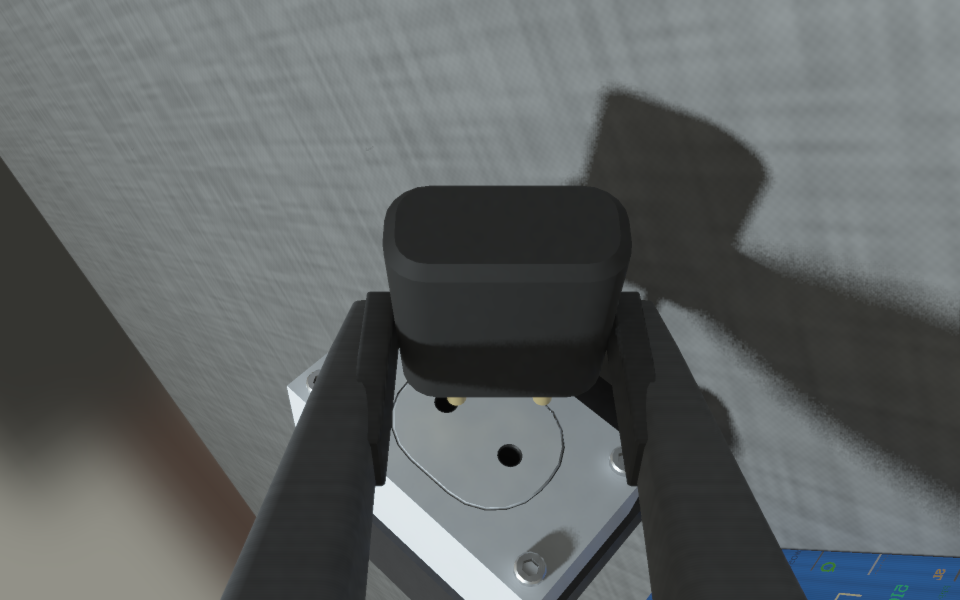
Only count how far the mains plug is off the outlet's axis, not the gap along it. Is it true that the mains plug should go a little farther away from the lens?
No
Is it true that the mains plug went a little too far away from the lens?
Yes
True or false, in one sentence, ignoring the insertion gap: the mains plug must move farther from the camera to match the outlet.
False, it must not move farther from the camera.
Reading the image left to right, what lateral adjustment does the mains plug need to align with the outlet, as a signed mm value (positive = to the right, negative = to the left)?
-3.6 mm
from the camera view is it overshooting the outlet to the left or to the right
to the right
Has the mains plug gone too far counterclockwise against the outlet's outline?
Yes
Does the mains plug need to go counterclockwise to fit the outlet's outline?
No
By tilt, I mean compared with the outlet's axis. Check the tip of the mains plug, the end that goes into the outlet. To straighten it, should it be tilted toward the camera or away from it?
Toward the camera
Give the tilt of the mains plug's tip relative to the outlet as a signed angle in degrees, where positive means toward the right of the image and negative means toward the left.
+3.6°
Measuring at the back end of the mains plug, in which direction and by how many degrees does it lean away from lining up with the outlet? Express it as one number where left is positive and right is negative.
+3.6°
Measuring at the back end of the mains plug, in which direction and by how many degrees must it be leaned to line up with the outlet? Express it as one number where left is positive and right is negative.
-3.6°
